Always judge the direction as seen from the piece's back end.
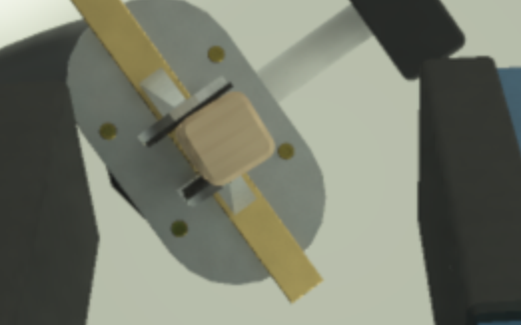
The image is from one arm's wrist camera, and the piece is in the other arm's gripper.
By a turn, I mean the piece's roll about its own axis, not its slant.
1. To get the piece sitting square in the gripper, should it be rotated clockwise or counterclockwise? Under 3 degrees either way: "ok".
Clockwise

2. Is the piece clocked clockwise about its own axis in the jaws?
No
